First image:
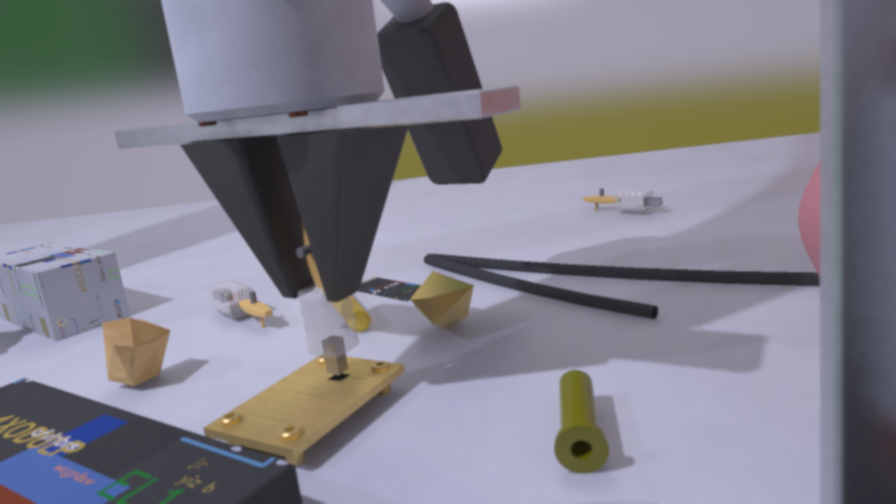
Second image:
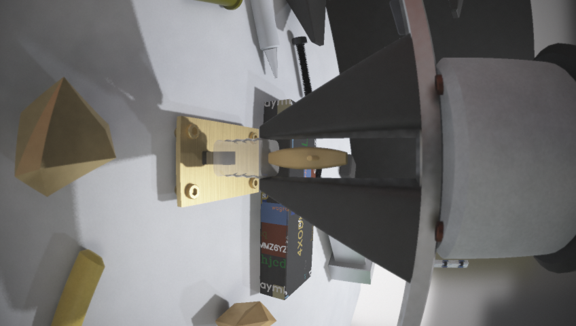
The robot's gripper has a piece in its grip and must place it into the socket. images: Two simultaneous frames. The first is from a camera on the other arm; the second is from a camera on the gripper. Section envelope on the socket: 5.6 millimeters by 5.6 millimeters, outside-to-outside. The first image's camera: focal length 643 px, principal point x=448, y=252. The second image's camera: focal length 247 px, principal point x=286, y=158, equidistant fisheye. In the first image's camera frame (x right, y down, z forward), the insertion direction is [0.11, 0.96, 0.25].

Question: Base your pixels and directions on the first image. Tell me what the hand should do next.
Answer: It's lined up and straight, so push it straight in.
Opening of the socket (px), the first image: x=338, y=377
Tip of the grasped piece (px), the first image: x=337, y=370
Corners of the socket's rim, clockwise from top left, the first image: x=326, y=379, x=337, y=372, x=351, y=374, x=340, y=381
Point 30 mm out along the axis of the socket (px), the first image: x=323, y=288
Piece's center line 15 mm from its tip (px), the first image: x=330, y=327
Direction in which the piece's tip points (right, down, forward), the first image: [0.11, 0.96, 0.25]
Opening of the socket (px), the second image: x=207, y=157
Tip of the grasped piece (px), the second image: x=210, y=158
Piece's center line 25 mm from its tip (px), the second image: x=261, y=158
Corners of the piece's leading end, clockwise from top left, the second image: x=206, y=151, x=215, y=151, x=215, y=164, x=206, y=164
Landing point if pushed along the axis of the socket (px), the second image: x=207, y=158
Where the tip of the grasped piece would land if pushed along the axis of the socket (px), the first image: x=338, y=377
